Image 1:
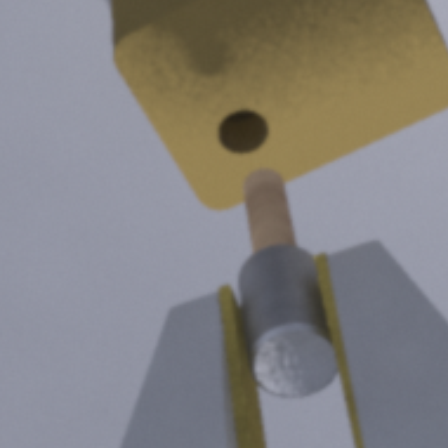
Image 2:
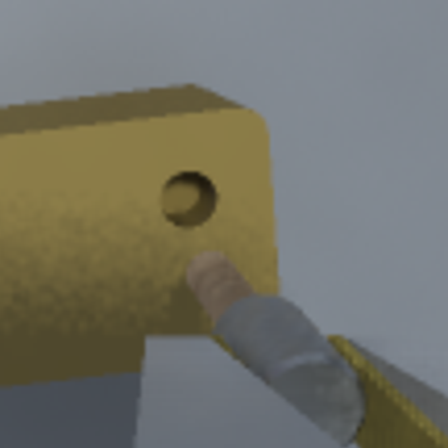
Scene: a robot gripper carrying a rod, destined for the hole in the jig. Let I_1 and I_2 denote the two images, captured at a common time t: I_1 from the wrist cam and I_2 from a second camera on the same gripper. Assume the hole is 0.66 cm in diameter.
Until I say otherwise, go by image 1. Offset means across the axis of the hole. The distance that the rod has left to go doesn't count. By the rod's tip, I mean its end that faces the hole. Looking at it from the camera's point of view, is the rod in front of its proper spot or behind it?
front
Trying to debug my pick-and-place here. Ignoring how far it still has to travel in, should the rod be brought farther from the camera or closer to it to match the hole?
Farther
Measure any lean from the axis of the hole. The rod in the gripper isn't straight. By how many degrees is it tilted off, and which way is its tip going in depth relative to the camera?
4°, tip away from the camera
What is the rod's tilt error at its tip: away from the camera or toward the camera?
The tip is off by 4° away from the camera.
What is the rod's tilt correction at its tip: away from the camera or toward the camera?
The tip needs 4° toward the camera.
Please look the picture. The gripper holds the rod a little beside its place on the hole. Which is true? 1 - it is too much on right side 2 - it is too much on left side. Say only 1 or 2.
1
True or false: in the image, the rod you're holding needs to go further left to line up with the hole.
True
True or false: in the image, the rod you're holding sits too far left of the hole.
False
